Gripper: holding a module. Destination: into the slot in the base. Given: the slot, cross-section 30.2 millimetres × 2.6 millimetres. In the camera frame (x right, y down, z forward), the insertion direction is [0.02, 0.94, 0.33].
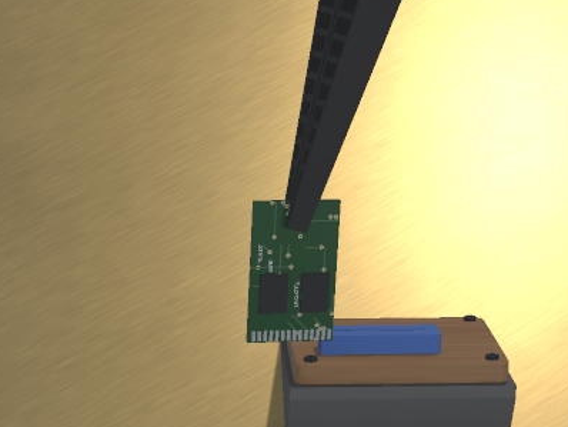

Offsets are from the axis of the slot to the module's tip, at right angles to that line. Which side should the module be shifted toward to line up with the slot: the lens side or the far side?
the far side
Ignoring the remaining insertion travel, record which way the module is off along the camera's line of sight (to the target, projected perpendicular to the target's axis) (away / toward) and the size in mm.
Toward, 26.0 mm
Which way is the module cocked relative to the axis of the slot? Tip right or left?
left
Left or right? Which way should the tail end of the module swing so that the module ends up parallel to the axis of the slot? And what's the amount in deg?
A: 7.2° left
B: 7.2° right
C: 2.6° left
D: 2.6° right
C
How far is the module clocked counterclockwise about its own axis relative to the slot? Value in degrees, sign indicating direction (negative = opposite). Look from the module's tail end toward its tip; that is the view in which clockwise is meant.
13.3
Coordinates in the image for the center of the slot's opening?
[379, 329]
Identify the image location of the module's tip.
[289, 341]
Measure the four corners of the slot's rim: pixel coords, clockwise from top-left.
[335, 328], [423, 327], [423, 329], [335, 330]
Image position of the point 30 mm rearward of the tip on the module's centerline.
[294, 252]
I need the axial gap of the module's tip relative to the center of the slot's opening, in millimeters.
2.1 mm
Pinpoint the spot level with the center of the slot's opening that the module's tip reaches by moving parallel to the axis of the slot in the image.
[289, 347]
